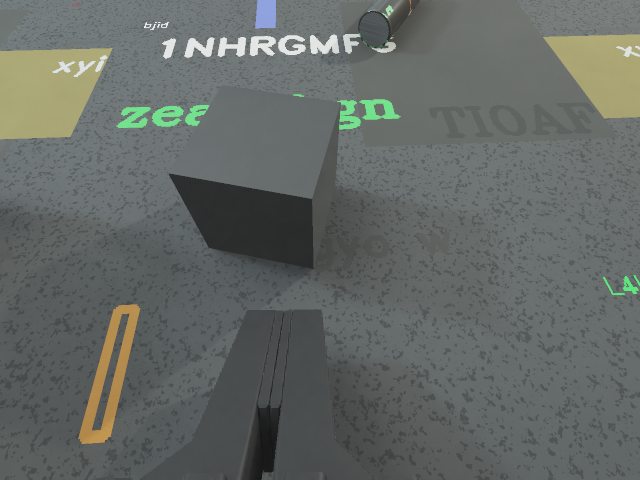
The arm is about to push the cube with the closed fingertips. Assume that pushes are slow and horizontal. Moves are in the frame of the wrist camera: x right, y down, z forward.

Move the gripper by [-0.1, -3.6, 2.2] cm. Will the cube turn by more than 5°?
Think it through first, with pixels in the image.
The push goes from [285, 337] to [288, 225].
In the image, it goes mostly up.
The center of mass is at [269, 180]. Projected to the push's height, it's at [272, 198].
The push's line passes right of the center of mass.
Pushing up, right of the center of mass, turns it counterclockwise.
Answer: Yes.

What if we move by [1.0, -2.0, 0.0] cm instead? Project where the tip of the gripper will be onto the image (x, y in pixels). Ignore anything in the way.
[316, 273]

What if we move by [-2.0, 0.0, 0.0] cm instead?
[222, 337]
